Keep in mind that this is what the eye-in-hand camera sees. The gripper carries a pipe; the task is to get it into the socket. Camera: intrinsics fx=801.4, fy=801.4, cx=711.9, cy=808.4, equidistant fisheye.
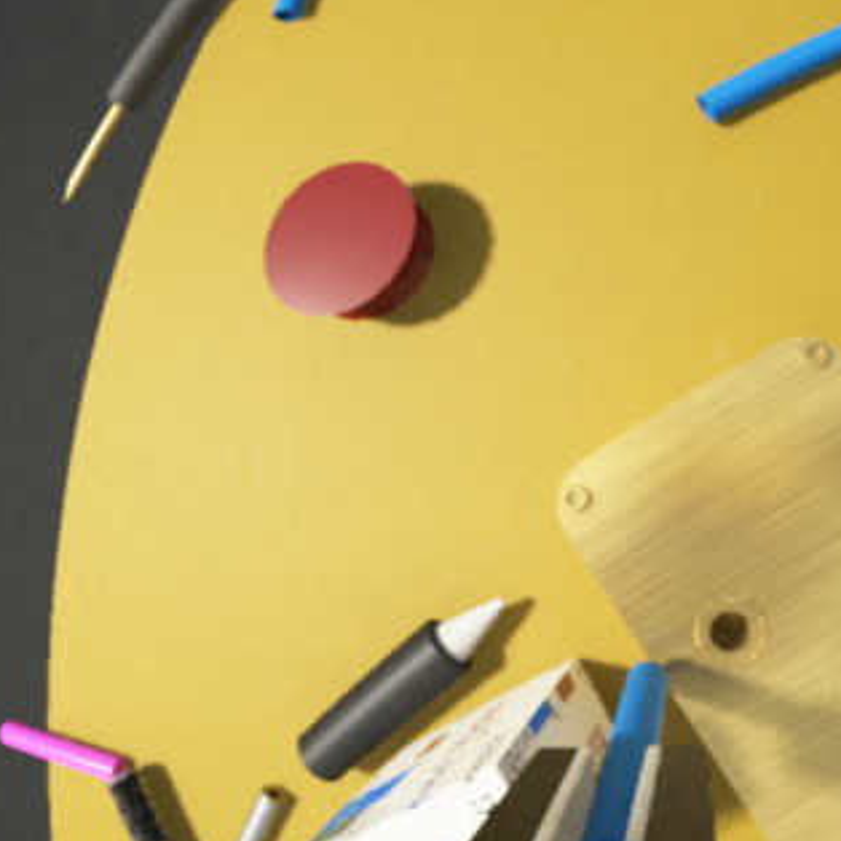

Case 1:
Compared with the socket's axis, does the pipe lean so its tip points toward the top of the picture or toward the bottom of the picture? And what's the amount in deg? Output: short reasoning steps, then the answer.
Tip at [648, 679]
50 mm back along its center line: [621, 800]
If it were straight, that would be at [618, 768]
The difference has a component of 33.1 px toward the bottom of the picture
At about 6.77 px/mm, that's 33.1 / 6.77 = 4.9 mm
Its rear end leans asin(4.9 / 50) = 6° that way, so its tip points toward the top of the picture
Answer: up, 6°
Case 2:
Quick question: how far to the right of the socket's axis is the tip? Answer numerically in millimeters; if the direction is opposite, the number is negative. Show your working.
Tip at [648, 679], socket at [730, 632]
Gap along the axis ≈ 6.8 mm
Pushed straight in, it lands at [650, 671]
Its miss has a component of 79.8 px left
Scale that way ≈ 4.96 px/mm
Offset = 79.8 / 4.96 = 16.1 mm
Answer: -16.1
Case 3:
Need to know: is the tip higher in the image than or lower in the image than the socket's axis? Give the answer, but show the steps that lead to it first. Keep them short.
Tip at [648, 679], socket at [730, 632]
Gap along the axis ≈ 6.8 mm
Pushed straight in, it lands at [650, 671]
Its miss has a component of 39.5 px toward the bottom of the picture
Scale that way ≈ 4.83 px/mm
Offset = 39.5 / 4.83 = 8.2 mm
Answer: lower
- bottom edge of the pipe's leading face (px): [648, 698]
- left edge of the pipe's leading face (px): [628, 679]
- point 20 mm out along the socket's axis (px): [732, 652]
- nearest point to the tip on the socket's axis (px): [730, 638]
